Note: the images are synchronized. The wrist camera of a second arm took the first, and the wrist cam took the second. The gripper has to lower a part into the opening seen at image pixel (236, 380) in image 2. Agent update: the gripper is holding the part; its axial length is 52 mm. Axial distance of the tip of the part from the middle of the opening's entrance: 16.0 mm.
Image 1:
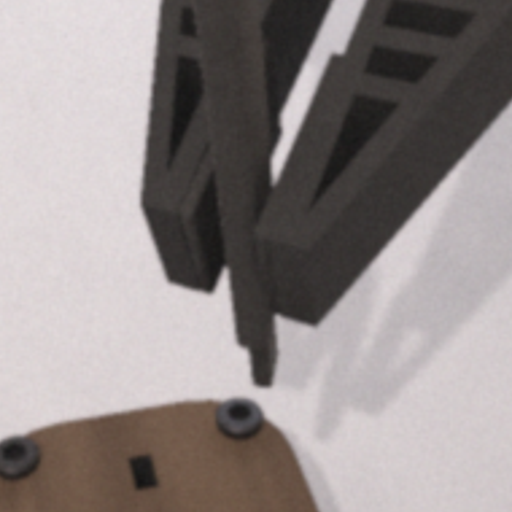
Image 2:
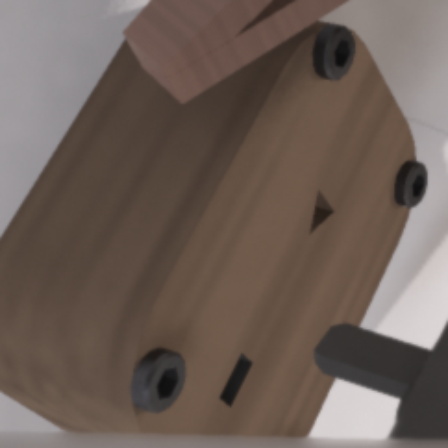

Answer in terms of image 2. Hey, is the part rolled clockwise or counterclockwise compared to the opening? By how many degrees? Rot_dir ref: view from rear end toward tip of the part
clockwise, 25°
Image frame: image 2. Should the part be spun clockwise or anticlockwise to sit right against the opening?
anticlockwise
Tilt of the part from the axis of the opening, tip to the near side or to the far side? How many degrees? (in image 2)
near side, 6°
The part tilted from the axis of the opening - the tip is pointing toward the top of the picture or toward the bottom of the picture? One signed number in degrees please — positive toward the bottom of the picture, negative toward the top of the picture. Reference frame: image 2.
0
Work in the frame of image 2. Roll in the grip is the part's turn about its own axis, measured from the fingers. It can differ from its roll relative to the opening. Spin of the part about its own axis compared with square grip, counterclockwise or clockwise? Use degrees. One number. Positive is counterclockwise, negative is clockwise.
12
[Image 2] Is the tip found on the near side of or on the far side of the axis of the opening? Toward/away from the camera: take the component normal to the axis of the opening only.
near side
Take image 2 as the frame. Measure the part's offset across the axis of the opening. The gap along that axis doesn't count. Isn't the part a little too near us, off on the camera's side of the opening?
Yes
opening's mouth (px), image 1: [143, 472]
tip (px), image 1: [266, 376]
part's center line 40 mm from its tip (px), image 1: [235, 79]
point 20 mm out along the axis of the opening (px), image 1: [135, 356]
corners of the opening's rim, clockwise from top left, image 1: [127, 457], [150, 453], [159, 486], [135, 491]
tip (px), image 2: [323, 344]
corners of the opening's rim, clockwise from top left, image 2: [241, 352], [252, 362], [230, 407], [218, 398]
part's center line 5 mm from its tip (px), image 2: [370, 359]
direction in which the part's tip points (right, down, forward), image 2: [-0.93, -0.25, 0.28]
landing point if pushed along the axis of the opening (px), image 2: [188, 301]
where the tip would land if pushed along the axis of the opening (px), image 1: [262, 468]
